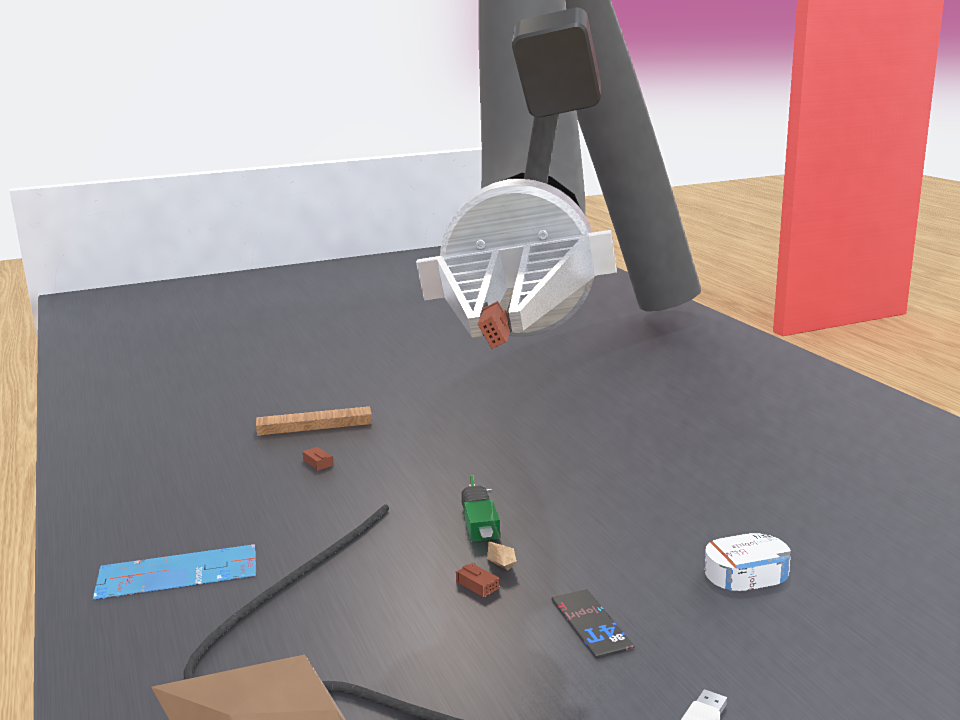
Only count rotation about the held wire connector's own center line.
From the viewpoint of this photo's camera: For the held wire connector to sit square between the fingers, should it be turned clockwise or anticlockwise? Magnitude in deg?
clockwise, 19 deg
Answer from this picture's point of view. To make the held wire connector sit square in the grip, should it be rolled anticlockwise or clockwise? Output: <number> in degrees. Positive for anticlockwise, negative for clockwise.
-19
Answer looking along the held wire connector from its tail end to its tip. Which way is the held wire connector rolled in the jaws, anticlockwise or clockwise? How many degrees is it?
clockwise, 19 deg
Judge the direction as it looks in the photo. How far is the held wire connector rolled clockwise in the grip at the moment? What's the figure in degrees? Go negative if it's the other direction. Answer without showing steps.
-19
